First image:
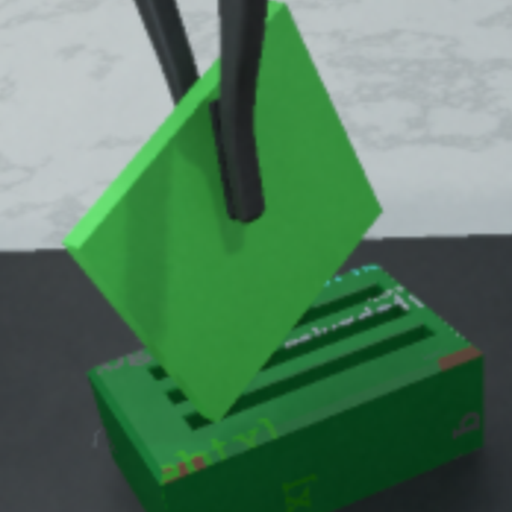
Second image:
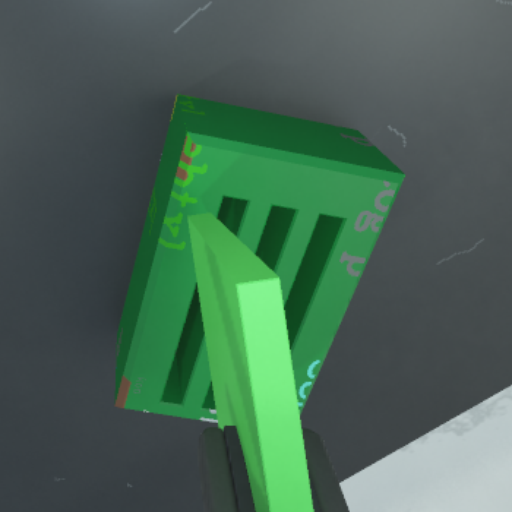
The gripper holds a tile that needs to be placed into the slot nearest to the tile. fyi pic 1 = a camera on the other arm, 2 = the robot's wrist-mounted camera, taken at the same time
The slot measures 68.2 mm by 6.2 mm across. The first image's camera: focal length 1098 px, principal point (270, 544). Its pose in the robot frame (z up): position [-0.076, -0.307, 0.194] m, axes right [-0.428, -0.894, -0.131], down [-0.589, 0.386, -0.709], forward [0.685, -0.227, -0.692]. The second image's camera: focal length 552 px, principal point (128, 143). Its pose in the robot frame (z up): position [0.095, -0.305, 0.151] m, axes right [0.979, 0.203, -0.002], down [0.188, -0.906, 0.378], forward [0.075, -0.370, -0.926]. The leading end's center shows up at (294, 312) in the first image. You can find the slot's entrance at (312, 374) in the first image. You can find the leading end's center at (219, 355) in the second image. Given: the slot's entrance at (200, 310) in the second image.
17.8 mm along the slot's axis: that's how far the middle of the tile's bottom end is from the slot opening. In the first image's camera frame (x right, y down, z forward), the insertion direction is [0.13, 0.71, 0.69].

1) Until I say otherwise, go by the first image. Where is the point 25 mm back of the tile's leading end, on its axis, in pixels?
(250, 240)

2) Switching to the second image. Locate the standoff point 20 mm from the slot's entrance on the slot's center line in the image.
(211, 367)

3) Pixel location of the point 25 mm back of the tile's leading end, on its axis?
(241, 408)

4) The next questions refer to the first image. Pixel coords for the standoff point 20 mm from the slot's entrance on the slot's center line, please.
(303, 305)

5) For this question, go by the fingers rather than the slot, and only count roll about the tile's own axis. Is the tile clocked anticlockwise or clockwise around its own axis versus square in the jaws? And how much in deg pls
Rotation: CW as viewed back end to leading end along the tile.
anticlockwise, 9.1°

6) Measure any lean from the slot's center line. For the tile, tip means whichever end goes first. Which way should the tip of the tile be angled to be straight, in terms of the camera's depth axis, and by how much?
Toward the camera, 12.5°

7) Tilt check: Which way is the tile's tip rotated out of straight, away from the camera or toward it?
The tip is rotated 12.5° away from the camera.

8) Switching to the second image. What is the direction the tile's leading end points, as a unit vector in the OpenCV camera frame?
[0.00, -0.01, 1.00]

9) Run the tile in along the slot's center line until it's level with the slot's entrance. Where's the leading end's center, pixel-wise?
(209, 306)

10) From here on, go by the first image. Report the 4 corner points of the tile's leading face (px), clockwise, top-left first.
(366, 207), (383, 211), (218, 423), (202, 416)

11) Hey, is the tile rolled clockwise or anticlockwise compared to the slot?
anticlockwise

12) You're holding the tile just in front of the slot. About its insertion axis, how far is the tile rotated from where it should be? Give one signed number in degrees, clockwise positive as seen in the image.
-20.2°

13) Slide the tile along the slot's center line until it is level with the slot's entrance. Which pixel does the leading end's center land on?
(302, 372)

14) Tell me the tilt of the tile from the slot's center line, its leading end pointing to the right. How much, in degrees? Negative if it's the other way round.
17.6

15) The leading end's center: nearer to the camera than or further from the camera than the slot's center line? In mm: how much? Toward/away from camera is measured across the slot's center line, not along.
further, 1.1 mm

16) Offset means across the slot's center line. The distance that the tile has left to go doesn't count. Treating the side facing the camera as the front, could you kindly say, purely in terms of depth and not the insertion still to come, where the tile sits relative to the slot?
Behind it

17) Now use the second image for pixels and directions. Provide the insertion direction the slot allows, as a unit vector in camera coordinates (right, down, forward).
[0.00, -0.38, 0.93]

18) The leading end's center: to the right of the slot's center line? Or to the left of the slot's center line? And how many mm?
right, 2.5 mm
